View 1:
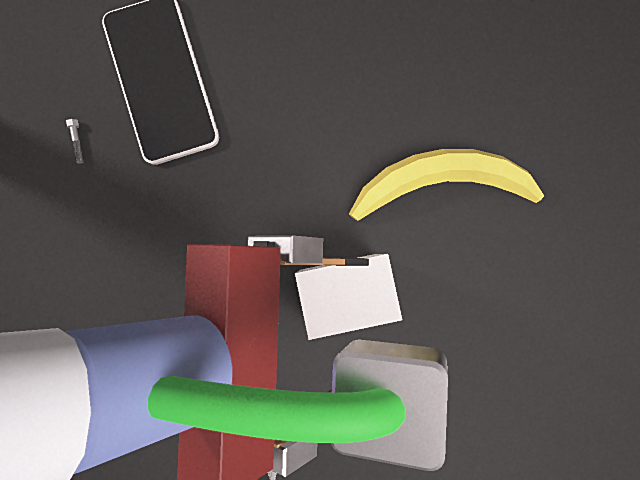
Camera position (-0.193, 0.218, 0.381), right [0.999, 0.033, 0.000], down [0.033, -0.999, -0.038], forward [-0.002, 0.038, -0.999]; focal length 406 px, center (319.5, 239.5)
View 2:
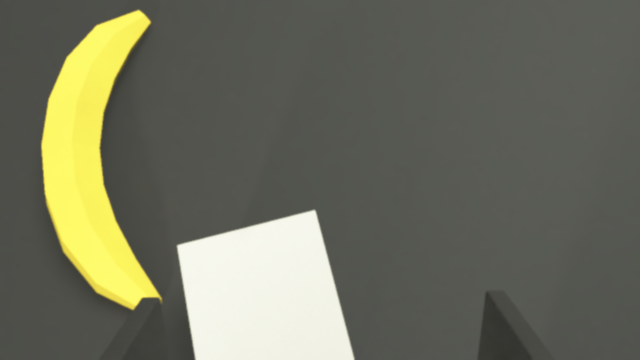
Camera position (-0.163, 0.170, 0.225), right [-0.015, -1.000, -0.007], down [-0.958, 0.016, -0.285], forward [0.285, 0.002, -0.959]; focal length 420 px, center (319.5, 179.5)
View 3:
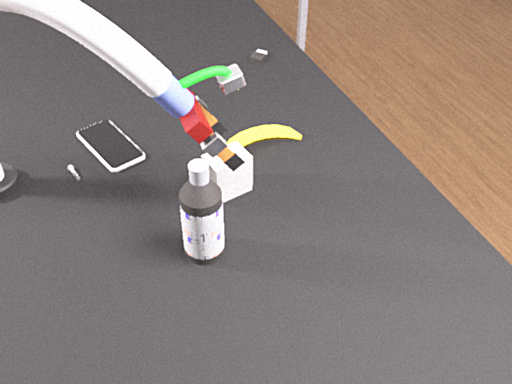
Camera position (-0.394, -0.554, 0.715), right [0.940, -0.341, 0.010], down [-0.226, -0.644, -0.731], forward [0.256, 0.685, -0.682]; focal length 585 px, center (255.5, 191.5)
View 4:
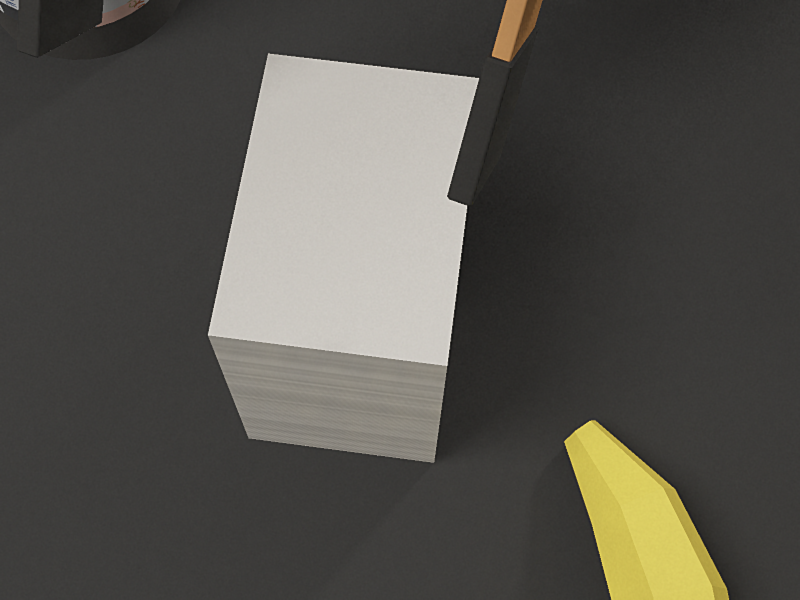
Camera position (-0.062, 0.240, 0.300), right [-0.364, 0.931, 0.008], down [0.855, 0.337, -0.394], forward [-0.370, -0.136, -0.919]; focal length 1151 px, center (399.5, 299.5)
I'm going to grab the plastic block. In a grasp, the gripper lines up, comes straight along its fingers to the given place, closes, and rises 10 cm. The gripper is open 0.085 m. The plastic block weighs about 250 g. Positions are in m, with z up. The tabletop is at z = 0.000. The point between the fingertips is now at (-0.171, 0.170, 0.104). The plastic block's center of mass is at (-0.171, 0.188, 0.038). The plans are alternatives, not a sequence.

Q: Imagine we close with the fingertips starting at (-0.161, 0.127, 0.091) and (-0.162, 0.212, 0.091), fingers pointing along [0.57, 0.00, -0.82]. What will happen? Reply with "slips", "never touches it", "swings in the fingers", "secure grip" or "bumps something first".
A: never touches it

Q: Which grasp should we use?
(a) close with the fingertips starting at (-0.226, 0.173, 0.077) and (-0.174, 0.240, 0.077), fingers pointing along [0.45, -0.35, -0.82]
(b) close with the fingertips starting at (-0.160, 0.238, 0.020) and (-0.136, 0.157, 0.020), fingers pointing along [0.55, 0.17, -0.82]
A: (b)

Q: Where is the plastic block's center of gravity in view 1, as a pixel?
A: (345, 292)

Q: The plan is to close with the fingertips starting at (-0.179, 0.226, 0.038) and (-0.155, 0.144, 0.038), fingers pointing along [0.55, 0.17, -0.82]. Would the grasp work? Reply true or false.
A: true

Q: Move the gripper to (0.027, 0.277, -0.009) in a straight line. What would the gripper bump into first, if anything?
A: The banana

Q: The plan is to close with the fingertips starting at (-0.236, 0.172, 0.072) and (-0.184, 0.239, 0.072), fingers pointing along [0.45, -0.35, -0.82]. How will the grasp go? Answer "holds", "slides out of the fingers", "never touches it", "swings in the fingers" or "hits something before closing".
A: slides out of the fingers
